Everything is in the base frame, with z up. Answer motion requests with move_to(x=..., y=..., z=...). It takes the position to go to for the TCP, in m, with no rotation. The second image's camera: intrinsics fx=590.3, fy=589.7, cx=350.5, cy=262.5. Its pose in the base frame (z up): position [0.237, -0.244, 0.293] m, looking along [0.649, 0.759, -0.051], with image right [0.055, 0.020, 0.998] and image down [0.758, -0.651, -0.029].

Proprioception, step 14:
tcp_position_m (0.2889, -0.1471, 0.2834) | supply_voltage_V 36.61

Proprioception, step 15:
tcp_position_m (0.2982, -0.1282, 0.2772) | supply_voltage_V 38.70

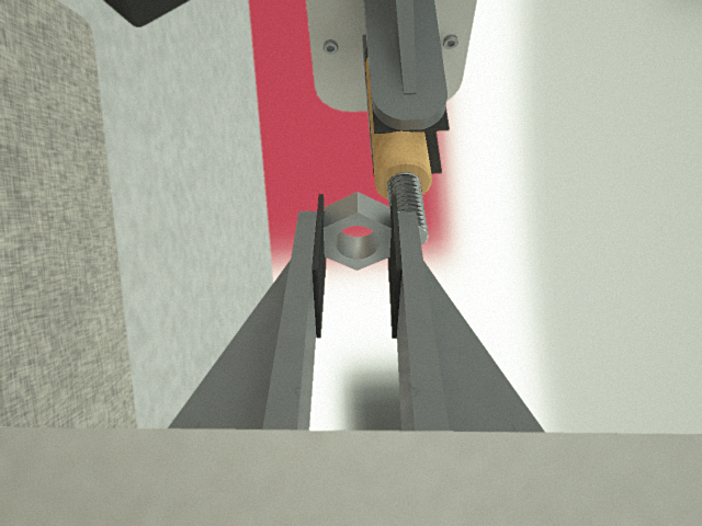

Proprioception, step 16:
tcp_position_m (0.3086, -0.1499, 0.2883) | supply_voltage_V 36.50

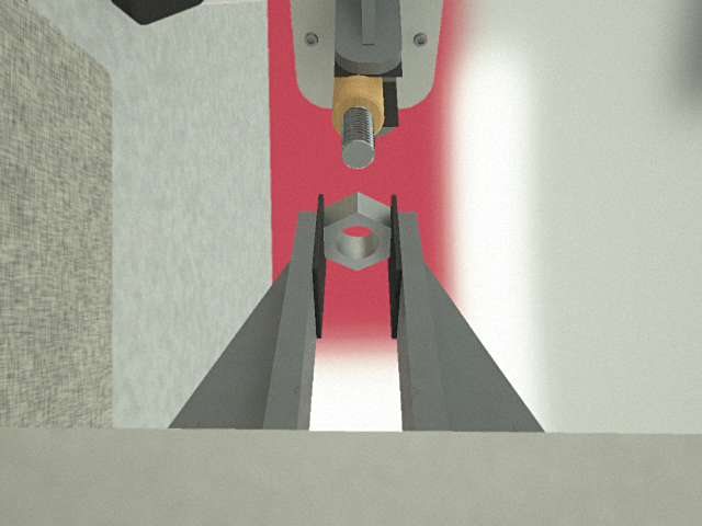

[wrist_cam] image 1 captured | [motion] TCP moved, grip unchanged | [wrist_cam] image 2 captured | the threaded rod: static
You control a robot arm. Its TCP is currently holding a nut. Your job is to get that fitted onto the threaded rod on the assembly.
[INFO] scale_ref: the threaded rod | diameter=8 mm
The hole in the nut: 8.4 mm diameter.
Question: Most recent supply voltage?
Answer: 36.50 V
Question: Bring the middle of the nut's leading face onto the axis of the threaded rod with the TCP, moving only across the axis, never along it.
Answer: move_to(x=0.3086, y=-0.1499, z=0.2883)
